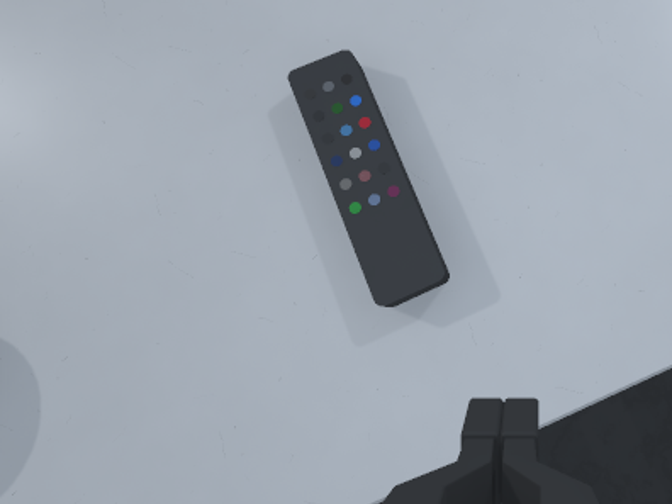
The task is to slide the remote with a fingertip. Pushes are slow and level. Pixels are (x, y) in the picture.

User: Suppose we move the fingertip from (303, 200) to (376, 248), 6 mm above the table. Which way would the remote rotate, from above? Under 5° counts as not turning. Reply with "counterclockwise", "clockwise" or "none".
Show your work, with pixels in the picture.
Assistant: In the picture, it goes mostly right.
The center of mass is at (367, 174).
The push's line passes below the center of mass.
Pushing right, below the center of mass, turns it counterclockwise.
Answer: counterclockwise
